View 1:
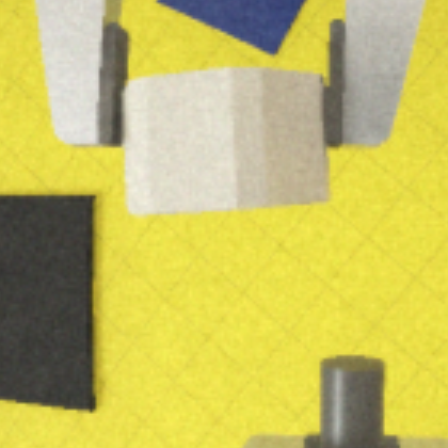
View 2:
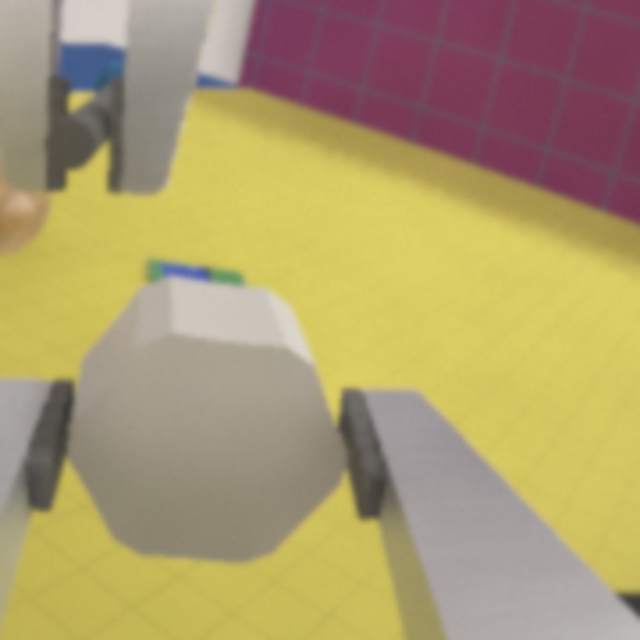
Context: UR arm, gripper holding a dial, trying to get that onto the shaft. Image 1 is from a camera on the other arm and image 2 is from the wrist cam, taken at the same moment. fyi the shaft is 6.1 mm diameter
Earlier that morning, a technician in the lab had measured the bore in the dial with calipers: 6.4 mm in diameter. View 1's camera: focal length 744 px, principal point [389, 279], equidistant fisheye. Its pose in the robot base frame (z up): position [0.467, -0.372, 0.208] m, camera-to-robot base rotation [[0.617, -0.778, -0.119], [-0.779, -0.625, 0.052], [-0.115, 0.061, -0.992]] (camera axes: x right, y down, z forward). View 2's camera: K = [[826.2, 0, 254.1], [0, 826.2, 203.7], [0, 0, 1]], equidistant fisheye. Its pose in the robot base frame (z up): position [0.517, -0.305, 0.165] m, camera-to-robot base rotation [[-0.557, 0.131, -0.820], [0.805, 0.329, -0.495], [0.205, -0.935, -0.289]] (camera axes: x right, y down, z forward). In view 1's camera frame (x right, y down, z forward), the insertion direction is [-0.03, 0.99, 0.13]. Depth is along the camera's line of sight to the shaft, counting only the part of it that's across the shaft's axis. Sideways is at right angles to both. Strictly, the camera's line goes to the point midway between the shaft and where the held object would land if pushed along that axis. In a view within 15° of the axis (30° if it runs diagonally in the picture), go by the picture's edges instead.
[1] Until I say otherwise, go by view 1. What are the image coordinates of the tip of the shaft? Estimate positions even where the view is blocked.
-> [352, 362]
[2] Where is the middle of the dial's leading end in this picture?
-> [226, 207]
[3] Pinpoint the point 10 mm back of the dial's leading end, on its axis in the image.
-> [222, 126]
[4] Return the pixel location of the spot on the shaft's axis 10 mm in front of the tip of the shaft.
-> [355, 256]
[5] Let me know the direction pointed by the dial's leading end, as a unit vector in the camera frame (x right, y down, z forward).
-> [0.04, 0.99, 0.14]
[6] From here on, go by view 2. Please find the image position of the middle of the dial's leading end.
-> [200, 384]
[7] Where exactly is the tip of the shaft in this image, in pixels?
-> [70, 145]
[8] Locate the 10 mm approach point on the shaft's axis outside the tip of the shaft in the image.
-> [53, 161]
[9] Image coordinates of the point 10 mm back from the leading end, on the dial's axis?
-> [206, 430]
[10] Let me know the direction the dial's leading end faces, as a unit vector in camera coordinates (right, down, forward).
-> [-0.11, -0.24, 0.96]
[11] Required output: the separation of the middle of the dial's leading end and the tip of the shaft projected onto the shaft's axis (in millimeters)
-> 13
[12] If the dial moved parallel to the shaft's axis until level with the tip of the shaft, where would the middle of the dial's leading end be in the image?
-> [202, 337]
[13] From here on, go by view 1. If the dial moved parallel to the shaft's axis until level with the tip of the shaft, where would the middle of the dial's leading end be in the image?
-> [226, 314]
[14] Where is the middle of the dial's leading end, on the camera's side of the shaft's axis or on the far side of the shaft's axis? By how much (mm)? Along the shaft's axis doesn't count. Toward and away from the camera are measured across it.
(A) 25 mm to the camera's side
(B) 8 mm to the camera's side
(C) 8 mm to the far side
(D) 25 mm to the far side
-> D
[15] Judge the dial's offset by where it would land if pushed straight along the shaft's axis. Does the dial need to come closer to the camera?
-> Yes.
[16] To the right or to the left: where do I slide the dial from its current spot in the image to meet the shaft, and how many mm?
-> To the right, 14 mm
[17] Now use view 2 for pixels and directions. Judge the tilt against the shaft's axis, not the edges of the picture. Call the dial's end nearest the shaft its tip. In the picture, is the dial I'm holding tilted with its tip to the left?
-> Yes
